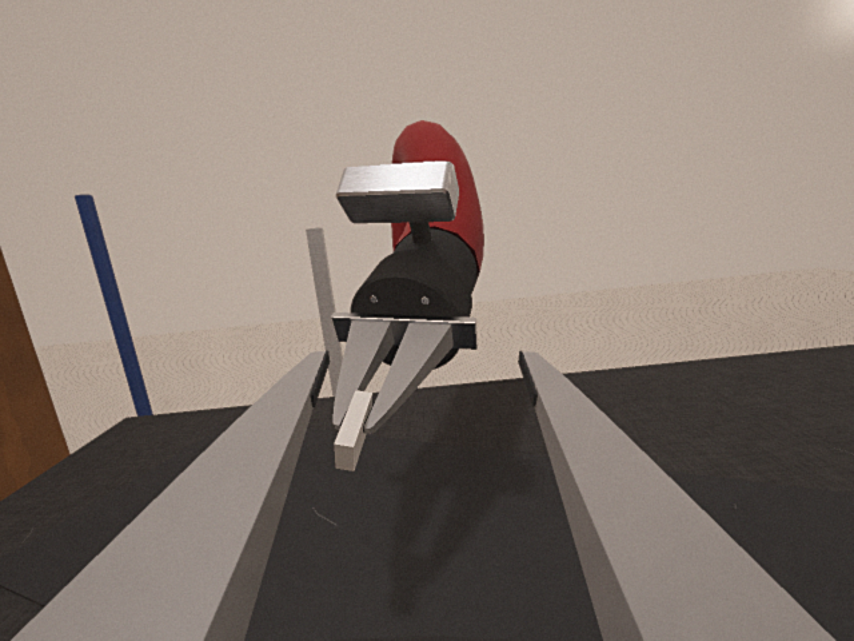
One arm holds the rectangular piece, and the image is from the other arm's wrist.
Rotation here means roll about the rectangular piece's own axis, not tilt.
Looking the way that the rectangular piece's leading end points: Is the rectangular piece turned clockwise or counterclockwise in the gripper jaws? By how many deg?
11 degrees counterclockwise
